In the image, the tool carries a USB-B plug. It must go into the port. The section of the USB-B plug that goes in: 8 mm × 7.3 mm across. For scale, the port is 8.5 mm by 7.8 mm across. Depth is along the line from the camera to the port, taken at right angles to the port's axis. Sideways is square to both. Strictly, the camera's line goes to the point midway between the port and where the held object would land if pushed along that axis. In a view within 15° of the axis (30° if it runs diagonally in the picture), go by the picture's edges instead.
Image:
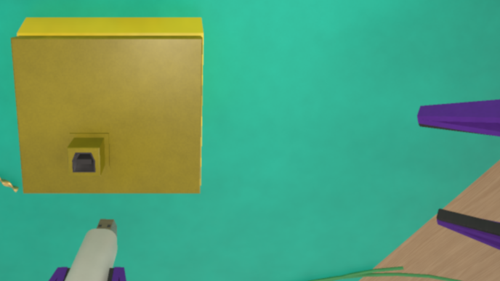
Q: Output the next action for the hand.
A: Swing the USB-B plug's back end 3° to the right, pivoting on its tip. Shift the USB-B plug 18.8 mm to the left and 18.0 mm toward the viewer. Then push it straight in.

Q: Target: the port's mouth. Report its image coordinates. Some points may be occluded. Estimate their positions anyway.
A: (83, 162)

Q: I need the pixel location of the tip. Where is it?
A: (107, 227)

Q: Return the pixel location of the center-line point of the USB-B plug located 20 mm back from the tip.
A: (96, 255)

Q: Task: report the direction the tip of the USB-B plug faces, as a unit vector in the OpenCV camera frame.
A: [0.04, -0.15, 0.99]

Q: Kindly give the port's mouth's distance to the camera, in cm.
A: 17.4 cm

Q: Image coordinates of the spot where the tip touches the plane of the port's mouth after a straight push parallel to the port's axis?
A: (111, 213)
